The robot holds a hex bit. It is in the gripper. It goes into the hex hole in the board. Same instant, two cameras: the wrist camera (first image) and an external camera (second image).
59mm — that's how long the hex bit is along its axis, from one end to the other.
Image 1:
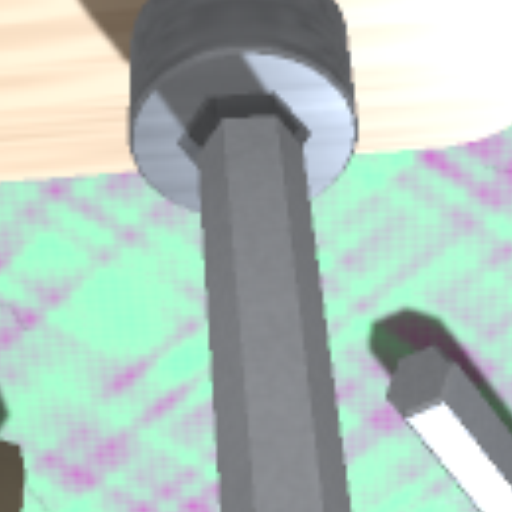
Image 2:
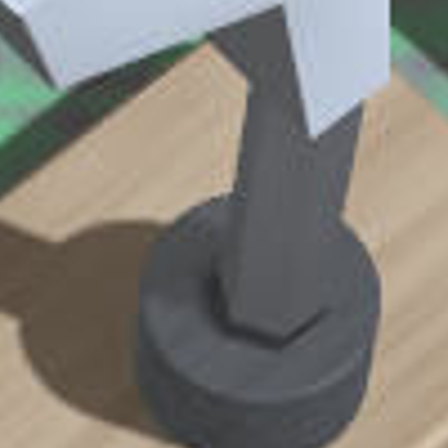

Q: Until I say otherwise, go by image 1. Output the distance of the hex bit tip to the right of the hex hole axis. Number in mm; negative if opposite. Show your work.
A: Leading end at (249, 147), hex hole at (243, 138)
Gap along the axis ≈ 0.3 mm
Pushed straight in, it lands at (249, 144)
Its miss has a component of 5.4 px right
Scale that way ≈ 12.66 px/mm
Offset = 5.4 / 12.66 = 0.4 mm
Answer: +0.4

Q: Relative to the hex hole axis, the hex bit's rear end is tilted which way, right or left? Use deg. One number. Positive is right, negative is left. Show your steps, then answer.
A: Leading end at (249, 147)
30 mm back along its center line: (282, 477)
If it were straight, that would be at (266, 479)
The difference has a component of 16.4 px right
At about 15.38 px/mm, that's 16.4 / 15.38 = 1.1 mm
Its rear end leans asin(1.1 / 30) = 2° that way, so its leading end points left
Answer: +2

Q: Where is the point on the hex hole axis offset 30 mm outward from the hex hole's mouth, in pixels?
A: (259, 469)

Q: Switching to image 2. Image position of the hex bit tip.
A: (271, 293)

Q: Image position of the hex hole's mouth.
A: (260, 292)

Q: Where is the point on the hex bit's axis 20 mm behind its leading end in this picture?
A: (297, 148)

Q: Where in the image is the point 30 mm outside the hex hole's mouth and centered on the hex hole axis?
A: (288, 78)

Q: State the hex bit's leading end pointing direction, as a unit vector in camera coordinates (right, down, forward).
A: [-0.06, 0.44, 0.89]

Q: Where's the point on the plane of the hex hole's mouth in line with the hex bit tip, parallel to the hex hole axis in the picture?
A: (271, 295)

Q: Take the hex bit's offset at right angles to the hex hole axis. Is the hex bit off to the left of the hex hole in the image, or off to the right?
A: It's off to the right.
